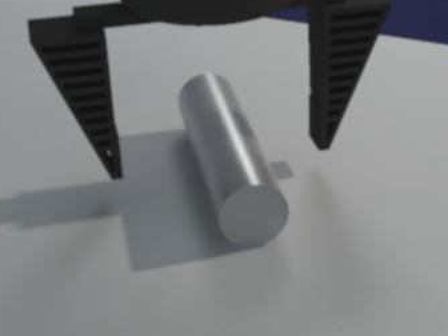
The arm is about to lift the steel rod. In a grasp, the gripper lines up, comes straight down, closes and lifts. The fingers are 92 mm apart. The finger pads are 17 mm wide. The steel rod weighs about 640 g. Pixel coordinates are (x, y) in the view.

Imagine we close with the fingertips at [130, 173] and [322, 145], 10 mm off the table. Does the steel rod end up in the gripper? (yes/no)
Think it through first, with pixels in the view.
Way in: clear.
The fingers overlap it by 19 mm from their tips.
Width at the pads: 29 mm
Once gripped, the pads press on it head-on.
Weight: about 640 g
Center of mass: [227, 151], 1 mm horizontally from the middle of where it's gripped
The pads can hold that.
Answer: yes
